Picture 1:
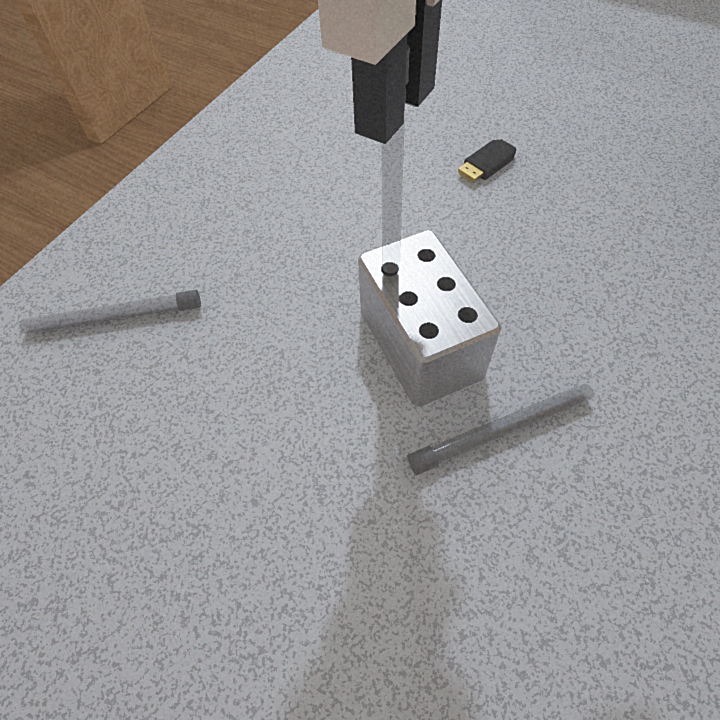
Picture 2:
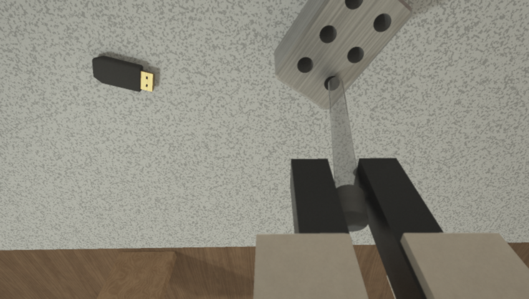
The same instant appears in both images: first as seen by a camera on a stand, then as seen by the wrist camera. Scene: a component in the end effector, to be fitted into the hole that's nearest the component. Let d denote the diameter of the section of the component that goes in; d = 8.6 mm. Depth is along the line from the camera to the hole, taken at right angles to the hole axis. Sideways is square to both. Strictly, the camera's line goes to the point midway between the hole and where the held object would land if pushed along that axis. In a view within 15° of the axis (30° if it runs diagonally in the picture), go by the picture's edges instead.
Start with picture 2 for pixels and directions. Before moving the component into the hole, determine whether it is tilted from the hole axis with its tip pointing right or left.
Right
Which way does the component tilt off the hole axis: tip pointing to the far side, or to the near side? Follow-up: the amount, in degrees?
0.0 degrees
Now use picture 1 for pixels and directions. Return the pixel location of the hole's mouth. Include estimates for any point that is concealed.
(389, 269)
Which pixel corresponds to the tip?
(390, 267)
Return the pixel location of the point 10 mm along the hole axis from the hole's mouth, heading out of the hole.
(390, 254)
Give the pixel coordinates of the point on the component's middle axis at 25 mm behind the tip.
(391, 223)
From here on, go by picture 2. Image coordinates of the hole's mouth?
(331, 83)
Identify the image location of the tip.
(335, 83)
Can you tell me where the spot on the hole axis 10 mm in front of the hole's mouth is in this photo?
(335, 90)
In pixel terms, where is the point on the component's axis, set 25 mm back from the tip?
(338, 105)
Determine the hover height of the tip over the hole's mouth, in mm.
3
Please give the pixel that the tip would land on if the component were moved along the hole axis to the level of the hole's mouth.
(334, 81)
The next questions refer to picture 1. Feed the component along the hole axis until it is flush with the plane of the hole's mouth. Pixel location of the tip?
(390, 271)
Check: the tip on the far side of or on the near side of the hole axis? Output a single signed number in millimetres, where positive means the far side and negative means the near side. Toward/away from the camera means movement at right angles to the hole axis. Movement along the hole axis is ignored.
-2
